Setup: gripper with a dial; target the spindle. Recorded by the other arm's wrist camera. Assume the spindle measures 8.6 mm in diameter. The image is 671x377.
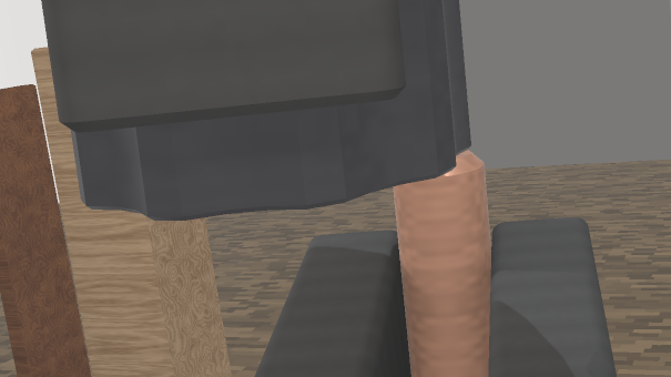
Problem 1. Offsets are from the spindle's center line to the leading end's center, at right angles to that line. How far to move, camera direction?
18.8 mm away from the camera.
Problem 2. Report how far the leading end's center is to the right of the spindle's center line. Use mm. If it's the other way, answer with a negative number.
-11.6
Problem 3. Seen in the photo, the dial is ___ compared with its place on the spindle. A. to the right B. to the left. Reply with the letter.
B
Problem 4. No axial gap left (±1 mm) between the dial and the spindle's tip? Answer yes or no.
no
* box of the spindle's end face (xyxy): [402, 148, 471, 162]
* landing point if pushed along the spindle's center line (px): (293, 222)
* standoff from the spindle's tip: 3.8 mm
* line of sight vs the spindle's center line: 79.2 degrees
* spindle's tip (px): (437, 155)
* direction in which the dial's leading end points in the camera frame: [0.08, 0.99, 0.13]
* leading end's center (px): (287, 169)
